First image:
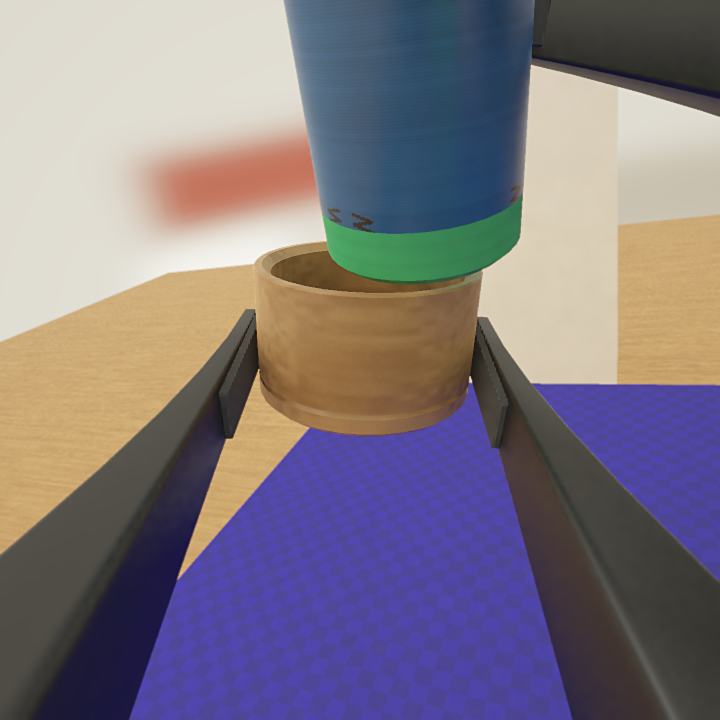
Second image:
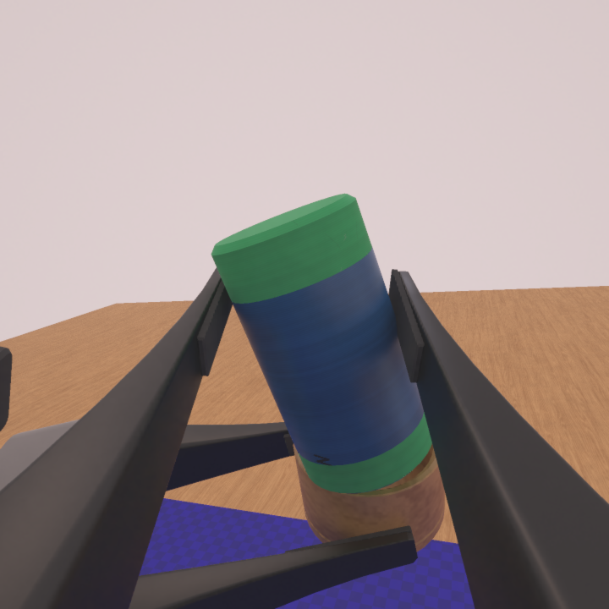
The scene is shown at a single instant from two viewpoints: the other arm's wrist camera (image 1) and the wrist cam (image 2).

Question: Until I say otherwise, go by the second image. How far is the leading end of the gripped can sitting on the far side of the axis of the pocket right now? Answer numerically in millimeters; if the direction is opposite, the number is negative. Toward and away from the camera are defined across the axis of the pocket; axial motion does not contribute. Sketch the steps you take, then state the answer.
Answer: The second image: leading end at [368, 448], pocket at [367, 435]
The first image: leading end at [422, 241], pocket at [368, 262]
Let g be the gap along the axis, d the offset away from the second image's camera, and s the offset to the right in the second image
s ≈ 0.2 mm
In the second image it looks -4.3 mm out along the axis: 0.75 g + 0.67 d = -4.3
In the first image it looks 12.6 mm across the axis (right is positive): -0.99 d + 0.12 s = 12.6
Solving: g = 5.6 mm, d = -12.7 mm
Answer: -12.7
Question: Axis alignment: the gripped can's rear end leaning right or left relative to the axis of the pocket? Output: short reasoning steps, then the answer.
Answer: Leading end at [368, 448]
50 mm back along its center line: [317, 315]
If it were straight, that would be at [357, 315]
The difference has a component of 40.7 px left
At about 3.37 px/mm, that's 40.7 / 3.37 = 12.1 mm
Its rear end leans asin(12.1 / 50) = 14° that way, so its leading end points right
Answer: left
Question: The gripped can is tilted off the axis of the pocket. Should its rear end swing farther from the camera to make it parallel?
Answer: no
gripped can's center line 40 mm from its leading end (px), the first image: [410, 46]
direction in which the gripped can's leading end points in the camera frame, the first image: [0.13, 0.79, 0.60]
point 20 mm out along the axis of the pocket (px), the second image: [363, 390]
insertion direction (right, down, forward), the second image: [0.13, 0.90, 0.42]
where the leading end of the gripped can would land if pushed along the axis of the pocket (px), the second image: [369, 461]
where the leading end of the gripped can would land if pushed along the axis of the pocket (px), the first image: [420, 265]
